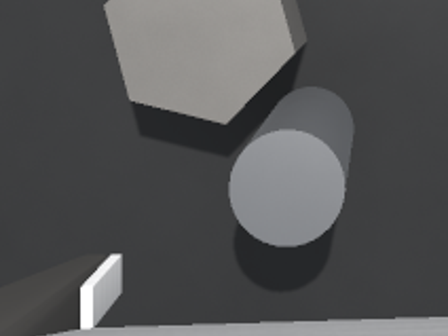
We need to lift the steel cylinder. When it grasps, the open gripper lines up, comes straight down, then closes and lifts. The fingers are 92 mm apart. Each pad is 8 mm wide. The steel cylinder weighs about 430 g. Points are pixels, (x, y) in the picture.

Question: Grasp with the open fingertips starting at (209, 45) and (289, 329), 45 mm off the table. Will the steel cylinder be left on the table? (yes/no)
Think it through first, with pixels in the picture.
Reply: Way in: clear.
The fingers overlap it by 20 mm from their tips.
They meet a corner or a slope.
That's too steep for friction to hold.
Answer: yes
